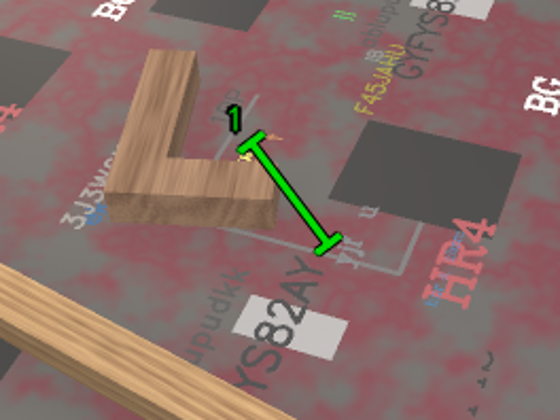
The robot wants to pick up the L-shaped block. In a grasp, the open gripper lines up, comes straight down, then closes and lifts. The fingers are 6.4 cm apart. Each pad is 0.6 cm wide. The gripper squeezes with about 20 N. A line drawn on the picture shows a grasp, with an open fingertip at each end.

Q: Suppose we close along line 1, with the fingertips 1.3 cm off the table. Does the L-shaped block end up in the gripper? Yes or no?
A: No
